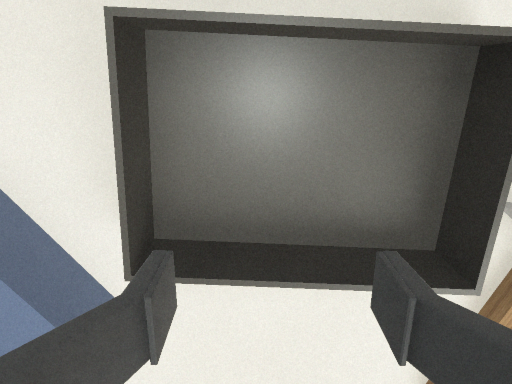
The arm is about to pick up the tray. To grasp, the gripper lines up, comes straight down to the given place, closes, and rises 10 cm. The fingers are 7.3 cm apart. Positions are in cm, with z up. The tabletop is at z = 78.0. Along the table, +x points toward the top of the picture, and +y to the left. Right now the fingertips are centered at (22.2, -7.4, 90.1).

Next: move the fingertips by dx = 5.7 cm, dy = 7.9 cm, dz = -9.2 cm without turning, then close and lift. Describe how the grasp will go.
It's held firmly, and lifts cleanly.

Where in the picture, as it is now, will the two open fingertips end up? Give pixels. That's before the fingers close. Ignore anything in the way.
(64, 103) and (193, 103)
